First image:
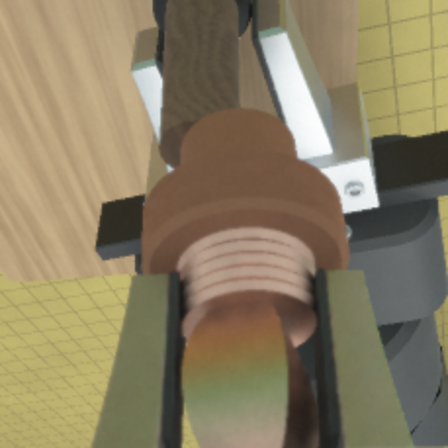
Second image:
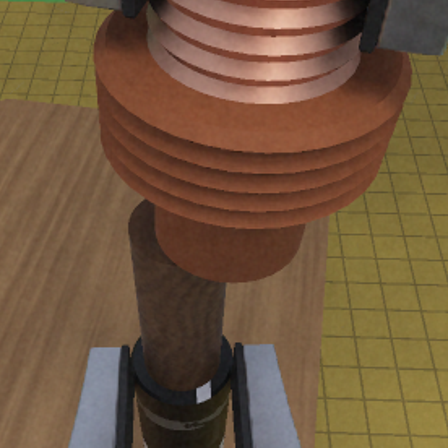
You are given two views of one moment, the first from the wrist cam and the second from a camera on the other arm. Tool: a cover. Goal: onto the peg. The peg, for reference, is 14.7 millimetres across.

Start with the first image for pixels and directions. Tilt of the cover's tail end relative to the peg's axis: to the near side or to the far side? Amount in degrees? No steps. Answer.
near side, 3°
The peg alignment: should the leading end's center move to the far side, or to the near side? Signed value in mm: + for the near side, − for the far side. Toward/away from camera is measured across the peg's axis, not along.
-0.7
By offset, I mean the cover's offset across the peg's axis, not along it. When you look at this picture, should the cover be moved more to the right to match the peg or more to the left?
left
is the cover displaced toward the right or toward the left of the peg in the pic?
toward the right
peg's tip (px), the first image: [200, 149]
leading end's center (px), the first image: [238, 150]
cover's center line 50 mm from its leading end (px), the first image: [254, 407]
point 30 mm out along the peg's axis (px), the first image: [197, 294]
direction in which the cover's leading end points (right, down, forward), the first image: [-0.06, -0.85, 0.53]
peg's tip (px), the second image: [179, 225]
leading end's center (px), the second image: [228, 228]
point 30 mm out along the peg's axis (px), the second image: [175, 9]
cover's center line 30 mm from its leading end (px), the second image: [259, 1]
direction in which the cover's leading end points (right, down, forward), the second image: [-0.03, 0.53, 0.84]
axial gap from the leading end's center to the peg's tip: 0.8 mm
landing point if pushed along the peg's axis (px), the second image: [227, 232]
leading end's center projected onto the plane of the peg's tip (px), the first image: [238, 147]
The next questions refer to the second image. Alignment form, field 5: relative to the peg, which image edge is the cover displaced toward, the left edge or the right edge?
Right edge
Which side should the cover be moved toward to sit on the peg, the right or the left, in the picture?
left
